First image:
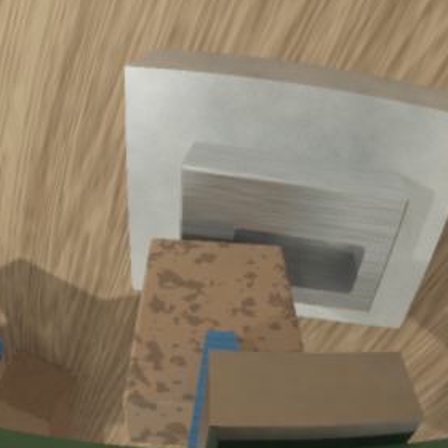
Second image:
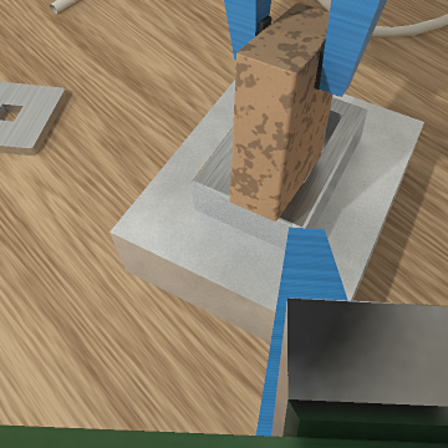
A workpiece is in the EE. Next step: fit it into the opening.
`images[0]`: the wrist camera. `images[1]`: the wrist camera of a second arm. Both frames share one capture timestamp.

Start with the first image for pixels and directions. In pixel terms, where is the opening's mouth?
(296, 262)
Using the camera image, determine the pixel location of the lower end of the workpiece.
(214, 265)
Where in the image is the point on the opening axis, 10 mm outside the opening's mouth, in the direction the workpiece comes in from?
(295, 284)
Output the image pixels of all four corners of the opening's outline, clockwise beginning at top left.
(234, 227), (366, 247), (350, 294), (229, 276)
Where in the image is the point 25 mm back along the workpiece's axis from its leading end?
(215, 326)
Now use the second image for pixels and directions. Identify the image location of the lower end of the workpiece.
(278, 177)
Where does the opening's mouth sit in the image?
(301, 139)
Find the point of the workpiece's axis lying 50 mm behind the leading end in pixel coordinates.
(294, 49)
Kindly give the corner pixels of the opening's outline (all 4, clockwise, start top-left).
(300, 99), (343, 114), (303, 185), (255, 166)
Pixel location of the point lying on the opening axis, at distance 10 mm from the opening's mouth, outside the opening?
(303, 121)
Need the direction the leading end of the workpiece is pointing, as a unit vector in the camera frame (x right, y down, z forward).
[-0.10, 0.76, 0.64]
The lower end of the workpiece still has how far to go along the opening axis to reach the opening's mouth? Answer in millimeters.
5.3 mm
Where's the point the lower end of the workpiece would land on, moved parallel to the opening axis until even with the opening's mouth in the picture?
(277, 186)
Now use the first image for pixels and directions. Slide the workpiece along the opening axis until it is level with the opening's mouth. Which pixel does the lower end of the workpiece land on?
(217, 254)
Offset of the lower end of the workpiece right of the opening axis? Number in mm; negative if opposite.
-24.2
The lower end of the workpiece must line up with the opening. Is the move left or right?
right
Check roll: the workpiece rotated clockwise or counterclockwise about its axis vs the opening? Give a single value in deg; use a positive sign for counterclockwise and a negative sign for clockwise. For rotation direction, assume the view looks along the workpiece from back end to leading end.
-1
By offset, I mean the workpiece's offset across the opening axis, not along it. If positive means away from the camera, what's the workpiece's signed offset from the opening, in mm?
+1.0 mm
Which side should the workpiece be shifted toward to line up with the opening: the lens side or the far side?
the lens side
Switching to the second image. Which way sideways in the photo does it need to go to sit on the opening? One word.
right
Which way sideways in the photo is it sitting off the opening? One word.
left
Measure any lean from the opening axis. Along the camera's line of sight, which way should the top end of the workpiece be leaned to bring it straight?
Toward the camera
